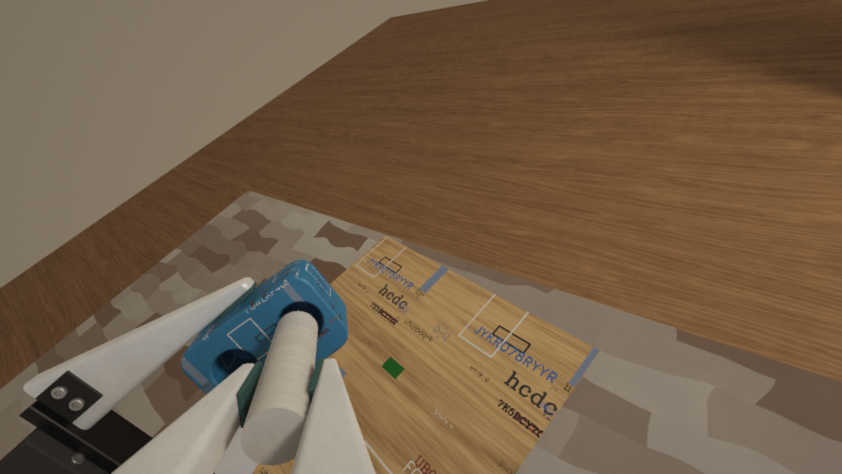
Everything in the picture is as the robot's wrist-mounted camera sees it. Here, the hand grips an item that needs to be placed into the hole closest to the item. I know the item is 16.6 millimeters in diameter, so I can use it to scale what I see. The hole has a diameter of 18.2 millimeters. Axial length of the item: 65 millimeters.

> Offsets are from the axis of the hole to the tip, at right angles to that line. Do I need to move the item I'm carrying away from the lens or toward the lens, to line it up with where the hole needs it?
I need to move it toward the lens.

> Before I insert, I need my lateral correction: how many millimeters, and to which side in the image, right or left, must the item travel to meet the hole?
0.7 mm, right

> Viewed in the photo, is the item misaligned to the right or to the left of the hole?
Left
